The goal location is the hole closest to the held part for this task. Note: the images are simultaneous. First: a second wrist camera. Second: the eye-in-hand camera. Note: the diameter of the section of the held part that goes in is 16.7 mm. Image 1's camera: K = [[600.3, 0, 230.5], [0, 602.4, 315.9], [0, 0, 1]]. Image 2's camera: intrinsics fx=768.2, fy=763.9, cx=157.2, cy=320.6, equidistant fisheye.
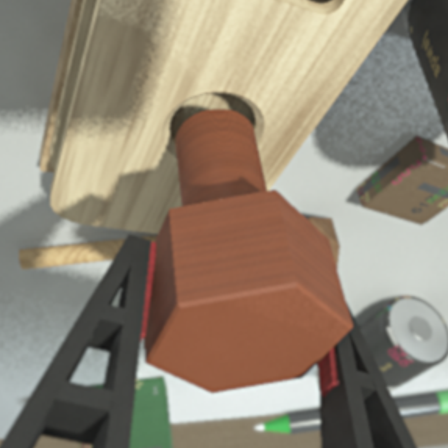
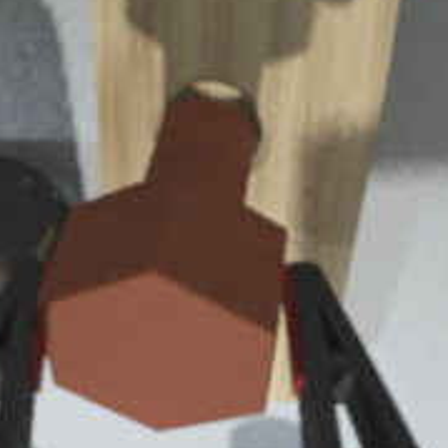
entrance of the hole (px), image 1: (213, 131)
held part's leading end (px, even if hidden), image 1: (214, 138)
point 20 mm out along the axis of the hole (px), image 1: (226, 210)
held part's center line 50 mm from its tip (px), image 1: (248, 345)
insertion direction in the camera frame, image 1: [-0.13, -0.89, 0.43]
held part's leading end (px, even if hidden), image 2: (207, 135)
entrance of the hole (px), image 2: (209, 132)
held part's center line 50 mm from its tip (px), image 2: (155, 361)
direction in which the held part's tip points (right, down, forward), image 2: [0.18, -0.75, 0.64]
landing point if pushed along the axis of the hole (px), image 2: (208, 131)
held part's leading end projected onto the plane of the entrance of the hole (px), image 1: (214, 132)

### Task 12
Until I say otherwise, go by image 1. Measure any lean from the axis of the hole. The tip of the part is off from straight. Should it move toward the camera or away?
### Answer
toward

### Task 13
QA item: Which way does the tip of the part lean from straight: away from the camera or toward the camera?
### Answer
The tip leans 7.7° away from the camera.

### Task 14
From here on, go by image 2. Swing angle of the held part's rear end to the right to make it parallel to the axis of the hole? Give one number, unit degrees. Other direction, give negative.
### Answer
-5.4

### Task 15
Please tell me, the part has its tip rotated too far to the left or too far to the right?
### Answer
Too far to the left.
